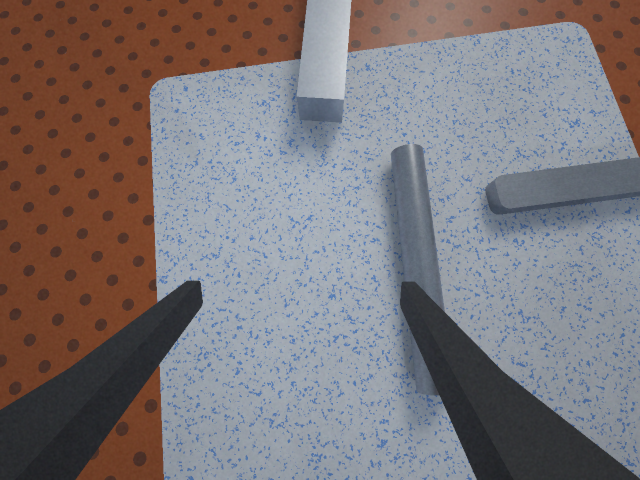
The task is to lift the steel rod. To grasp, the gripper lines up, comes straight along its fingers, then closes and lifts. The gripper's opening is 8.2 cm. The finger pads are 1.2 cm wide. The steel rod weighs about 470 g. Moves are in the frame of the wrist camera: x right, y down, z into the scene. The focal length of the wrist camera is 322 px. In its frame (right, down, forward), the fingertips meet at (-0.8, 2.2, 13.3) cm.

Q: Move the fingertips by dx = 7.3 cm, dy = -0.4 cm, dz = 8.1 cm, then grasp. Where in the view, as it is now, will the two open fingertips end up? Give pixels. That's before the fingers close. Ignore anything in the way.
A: (355, 265) and (479, 266)

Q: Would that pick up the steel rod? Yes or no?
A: Yes
